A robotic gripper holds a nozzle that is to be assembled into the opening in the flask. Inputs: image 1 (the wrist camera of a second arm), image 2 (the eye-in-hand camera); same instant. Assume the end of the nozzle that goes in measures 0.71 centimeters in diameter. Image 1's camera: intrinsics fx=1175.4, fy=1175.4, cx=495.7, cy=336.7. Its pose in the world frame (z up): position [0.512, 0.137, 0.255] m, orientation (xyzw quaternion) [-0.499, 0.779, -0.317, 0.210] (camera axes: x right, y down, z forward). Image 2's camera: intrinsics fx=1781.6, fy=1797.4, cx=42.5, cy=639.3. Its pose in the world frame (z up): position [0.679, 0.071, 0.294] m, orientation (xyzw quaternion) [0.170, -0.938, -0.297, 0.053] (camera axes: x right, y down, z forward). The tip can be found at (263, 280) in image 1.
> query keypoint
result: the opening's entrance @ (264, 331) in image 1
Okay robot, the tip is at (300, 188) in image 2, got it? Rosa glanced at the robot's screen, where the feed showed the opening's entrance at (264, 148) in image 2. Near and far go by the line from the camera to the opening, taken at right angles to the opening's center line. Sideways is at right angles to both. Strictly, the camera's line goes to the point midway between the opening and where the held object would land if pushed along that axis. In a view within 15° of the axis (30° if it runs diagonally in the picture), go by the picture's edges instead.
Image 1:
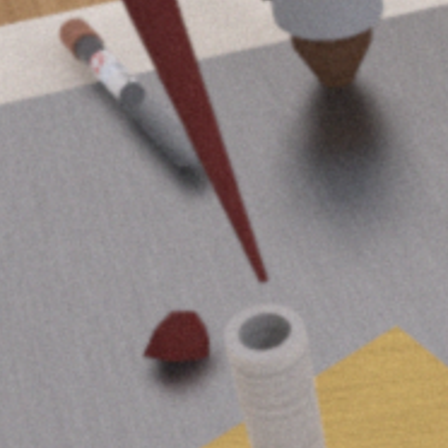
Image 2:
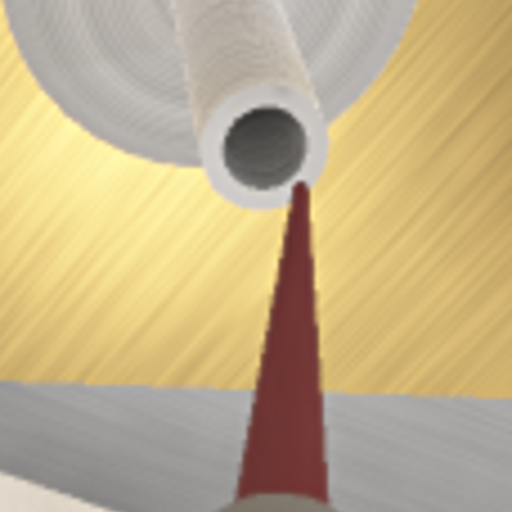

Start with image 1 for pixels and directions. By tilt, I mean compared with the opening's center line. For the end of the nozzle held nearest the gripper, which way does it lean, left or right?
left

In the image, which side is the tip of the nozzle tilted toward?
Right

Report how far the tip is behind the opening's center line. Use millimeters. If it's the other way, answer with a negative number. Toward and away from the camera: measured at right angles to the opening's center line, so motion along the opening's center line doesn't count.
-1

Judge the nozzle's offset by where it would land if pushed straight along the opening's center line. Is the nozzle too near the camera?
Yes

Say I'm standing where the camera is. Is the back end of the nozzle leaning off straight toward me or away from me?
Away

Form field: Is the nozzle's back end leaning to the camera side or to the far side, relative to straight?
The back end leans 4° to the far side.
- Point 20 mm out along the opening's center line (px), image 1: (242, 228)
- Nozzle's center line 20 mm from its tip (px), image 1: (217, 165)
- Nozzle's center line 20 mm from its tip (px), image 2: (293, 302)
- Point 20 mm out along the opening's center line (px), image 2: (288, 232)
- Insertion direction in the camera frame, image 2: [0.00, -0.57, 0.82]
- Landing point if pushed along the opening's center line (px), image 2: (286, 143)
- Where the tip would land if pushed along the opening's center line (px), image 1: (275, 336)

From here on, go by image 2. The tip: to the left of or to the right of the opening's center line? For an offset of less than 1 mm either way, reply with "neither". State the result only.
Right
